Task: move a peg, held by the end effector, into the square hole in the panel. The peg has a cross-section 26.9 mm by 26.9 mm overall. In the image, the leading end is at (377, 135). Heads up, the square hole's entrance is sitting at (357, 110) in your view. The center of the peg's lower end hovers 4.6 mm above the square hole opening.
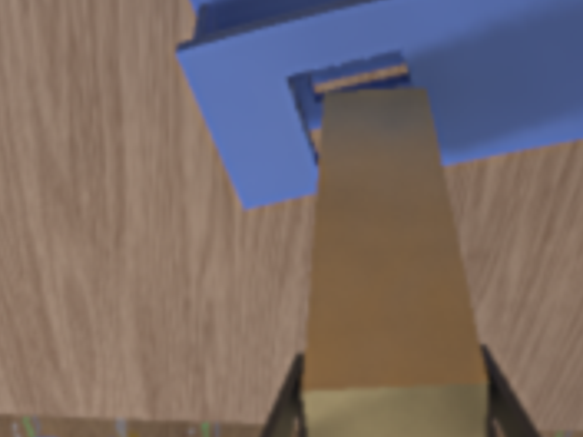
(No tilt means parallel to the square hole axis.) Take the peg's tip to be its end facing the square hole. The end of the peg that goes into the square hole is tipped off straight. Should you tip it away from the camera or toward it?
toward
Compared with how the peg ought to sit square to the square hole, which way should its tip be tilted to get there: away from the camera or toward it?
Toward it
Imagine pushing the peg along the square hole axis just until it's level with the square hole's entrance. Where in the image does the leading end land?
(375, 125)
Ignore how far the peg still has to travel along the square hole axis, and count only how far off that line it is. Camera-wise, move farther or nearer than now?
Nearer
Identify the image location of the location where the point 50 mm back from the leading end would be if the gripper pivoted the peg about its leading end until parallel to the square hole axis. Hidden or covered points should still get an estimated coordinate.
(391, 264)
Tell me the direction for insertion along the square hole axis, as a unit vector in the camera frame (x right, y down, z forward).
[-0.09, -0.78, 0.62]
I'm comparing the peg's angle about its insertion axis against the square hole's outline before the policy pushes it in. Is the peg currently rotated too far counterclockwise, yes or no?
No.
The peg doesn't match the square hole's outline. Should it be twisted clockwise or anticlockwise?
anticlockwise
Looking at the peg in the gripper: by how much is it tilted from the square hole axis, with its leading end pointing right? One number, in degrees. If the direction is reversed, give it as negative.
1
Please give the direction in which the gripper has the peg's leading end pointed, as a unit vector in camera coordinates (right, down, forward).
[-0.05, -0.62, 0.78]
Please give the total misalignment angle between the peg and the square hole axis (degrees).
13 degrees
